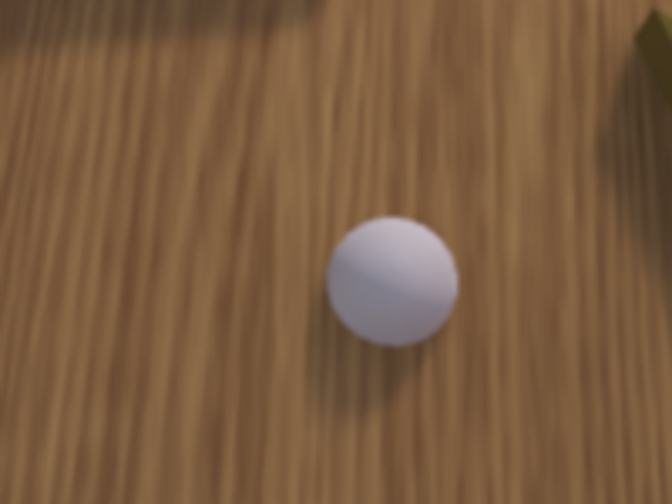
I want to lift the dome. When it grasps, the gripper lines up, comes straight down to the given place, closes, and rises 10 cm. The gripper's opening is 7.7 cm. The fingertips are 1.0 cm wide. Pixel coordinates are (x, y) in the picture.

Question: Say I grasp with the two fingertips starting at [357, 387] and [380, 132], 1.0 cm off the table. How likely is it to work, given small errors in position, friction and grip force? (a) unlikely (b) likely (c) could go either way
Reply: c
